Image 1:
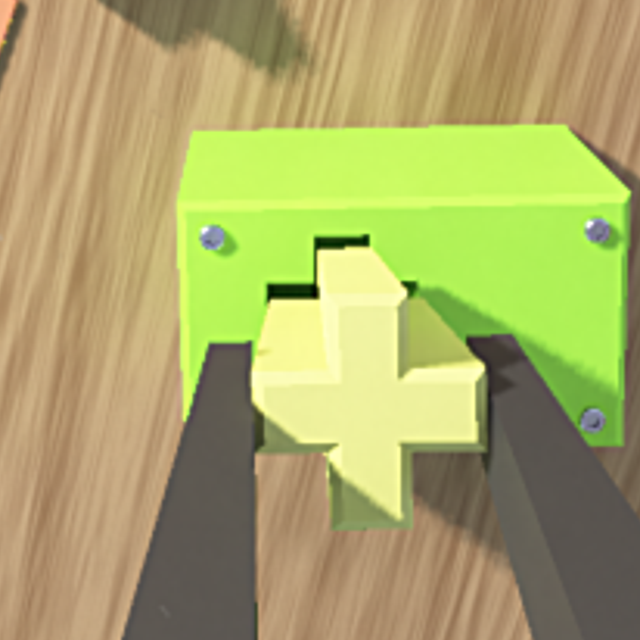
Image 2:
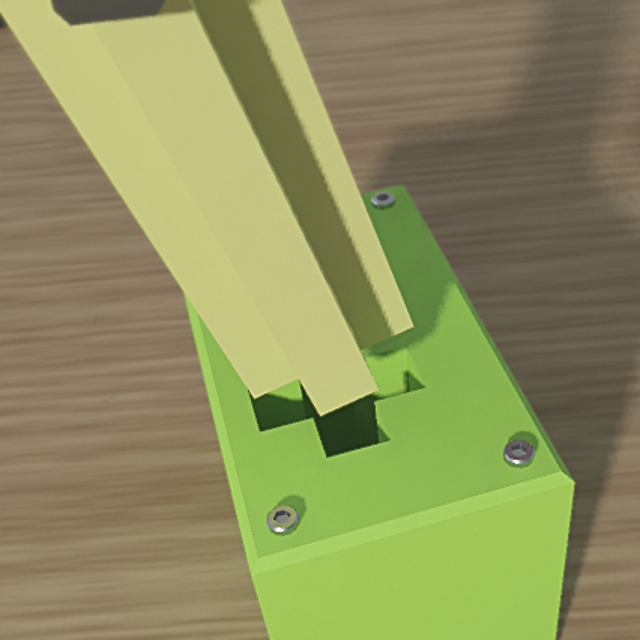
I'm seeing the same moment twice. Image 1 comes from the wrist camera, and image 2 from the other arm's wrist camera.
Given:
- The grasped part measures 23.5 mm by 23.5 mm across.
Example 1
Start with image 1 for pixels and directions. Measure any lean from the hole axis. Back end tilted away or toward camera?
toward
